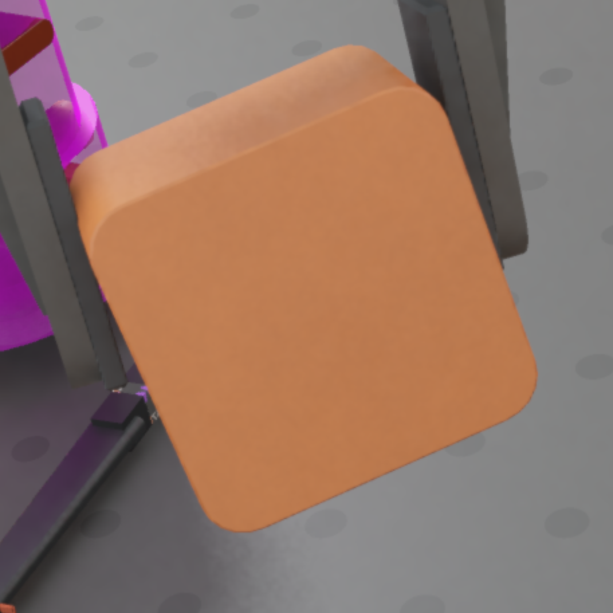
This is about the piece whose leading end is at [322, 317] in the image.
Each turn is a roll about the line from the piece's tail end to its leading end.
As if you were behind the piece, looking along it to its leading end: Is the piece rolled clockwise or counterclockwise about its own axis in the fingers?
clockwise
